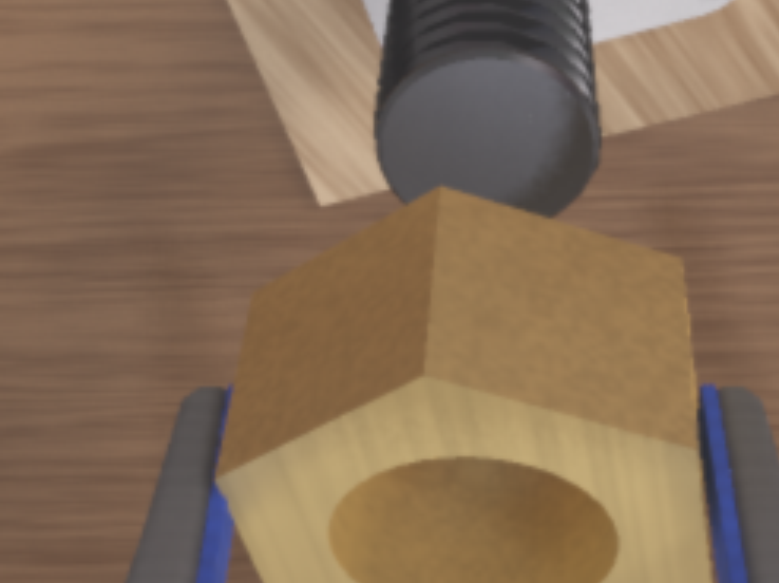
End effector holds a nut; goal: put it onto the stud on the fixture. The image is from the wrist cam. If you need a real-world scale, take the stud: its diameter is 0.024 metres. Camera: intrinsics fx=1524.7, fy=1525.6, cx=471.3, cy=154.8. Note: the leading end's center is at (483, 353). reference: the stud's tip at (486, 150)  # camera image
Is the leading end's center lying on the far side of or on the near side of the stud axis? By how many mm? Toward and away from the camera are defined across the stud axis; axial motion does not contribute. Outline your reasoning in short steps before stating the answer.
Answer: Leading end at (483, 353), stud at (486, 150)
Gap along the axis ≈ 22.5 mm
Pushed straight on, it lands at (484, 209)
Its miss has a component of 59.3 px to the far side
Scale that way ≈ 7.83 px/mm
Offset = 59.3 / 7.83 = 7.6 mm
Answer: 7.6 mm to the far side

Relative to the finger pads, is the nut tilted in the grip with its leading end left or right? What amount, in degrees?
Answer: 3 degrees right

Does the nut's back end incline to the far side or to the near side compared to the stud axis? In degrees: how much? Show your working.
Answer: Leading end at (483, 353)
20 mm back along its center line: (473, 539)
If it were straight, that would be at (481, 518)
The difference has a component of 23.6 px to the far side
At about 8.24 px/mm, that's 23.6 / 8.24 = 2.9 mm
Its back end leans asin(2.9 / 20) = 8° that way, so its leading end points to the near side
Answer: 8 degrees to the far side
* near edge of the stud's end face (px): (487, 59)
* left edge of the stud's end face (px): (381, 148)
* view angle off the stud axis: 34 degrees
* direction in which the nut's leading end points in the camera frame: [0.05, -0.68, 0.73]
